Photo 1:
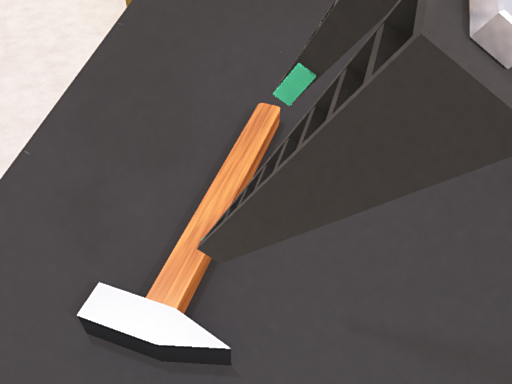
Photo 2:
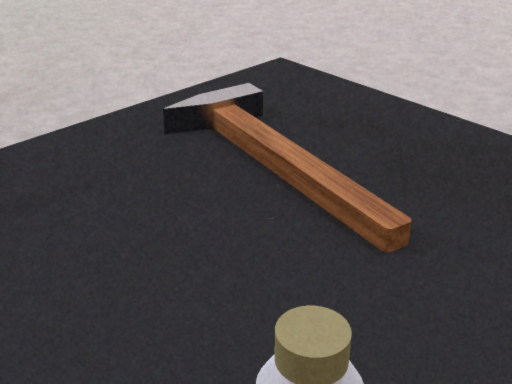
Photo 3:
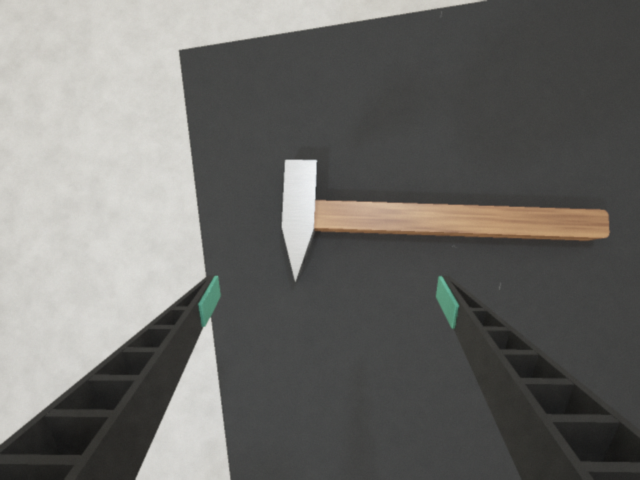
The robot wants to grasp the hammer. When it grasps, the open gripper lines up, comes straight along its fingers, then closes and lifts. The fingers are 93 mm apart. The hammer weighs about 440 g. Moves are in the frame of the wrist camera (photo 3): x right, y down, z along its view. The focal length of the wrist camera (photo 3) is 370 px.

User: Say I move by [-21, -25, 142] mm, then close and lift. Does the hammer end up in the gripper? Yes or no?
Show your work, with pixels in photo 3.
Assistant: Open fingertips: [241, 234] and [355, 234]
Their height above the table: 19 mm
Way in: clear.
The fingers overlap it by 10 mm from their tips.
Width at the pads: 24 mm
Once gripped, the pads press on it about 10° from head-on.
Weight: about 440 g
Center of mass: [321, 212]
The pads can hold that.
Answer: Yes
